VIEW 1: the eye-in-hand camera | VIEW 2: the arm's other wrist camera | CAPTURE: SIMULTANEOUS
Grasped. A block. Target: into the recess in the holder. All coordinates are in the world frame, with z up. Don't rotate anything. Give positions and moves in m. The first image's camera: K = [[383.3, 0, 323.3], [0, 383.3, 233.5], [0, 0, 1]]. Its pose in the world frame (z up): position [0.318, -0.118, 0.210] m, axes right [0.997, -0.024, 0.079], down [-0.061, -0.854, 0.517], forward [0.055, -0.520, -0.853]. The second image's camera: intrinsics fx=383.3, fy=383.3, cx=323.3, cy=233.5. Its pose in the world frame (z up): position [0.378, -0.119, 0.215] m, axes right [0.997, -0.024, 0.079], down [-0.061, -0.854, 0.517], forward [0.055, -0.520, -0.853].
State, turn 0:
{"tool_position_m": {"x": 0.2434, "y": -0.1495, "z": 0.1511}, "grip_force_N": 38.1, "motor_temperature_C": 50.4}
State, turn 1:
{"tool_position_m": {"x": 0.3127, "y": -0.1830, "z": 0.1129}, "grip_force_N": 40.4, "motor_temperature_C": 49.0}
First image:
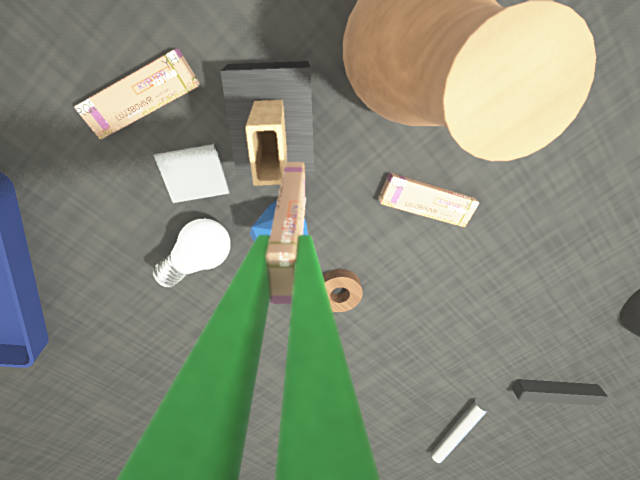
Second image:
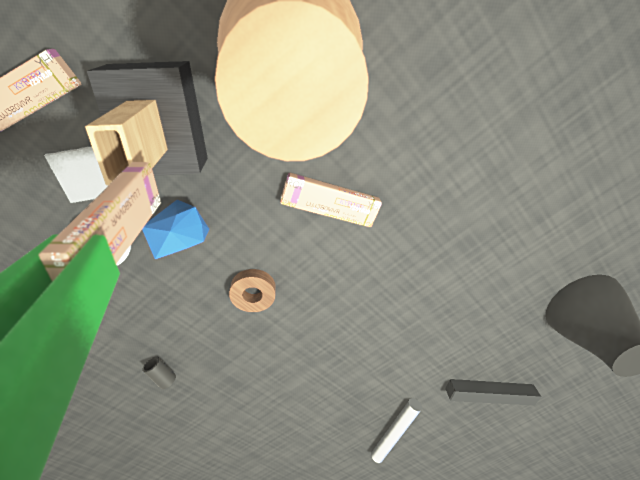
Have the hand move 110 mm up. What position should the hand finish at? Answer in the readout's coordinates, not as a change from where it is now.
{"x": 0.3127, "y": -0.1830, "z": 0.2229}

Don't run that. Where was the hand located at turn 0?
{"x": 0.2434, "y": -0.1495, "z": 0.1511}

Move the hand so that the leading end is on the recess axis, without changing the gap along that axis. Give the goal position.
{"x": 0.3022, "y": -0.1720, "z": 0.1129}
